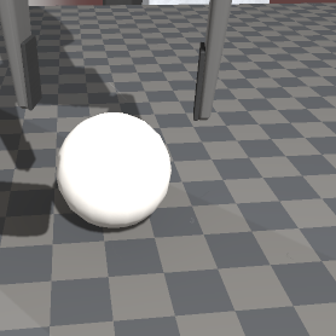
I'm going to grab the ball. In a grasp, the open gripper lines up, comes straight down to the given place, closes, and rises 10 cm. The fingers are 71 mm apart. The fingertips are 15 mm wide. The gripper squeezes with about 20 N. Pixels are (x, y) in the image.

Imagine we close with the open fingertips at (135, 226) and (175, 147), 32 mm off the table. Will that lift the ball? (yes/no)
no
